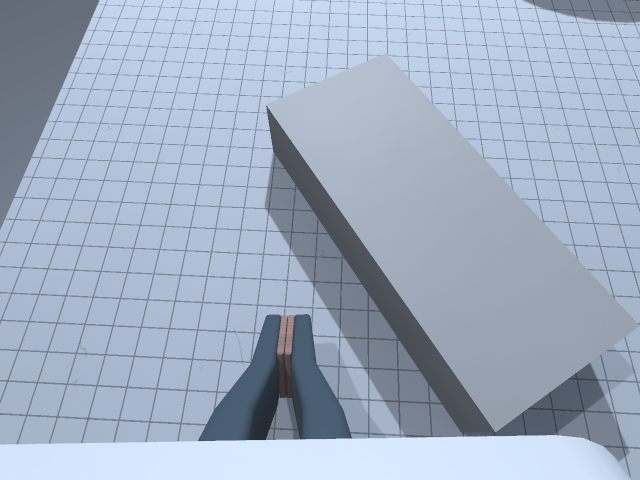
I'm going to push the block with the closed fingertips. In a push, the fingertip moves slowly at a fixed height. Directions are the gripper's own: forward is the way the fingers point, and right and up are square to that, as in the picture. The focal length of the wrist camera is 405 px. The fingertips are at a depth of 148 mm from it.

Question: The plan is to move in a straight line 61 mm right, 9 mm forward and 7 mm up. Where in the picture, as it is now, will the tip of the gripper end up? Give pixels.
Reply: [451, 303]

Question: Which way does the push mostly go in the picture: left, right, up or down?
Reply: right

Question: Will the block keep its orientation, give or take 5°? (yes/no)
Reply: no
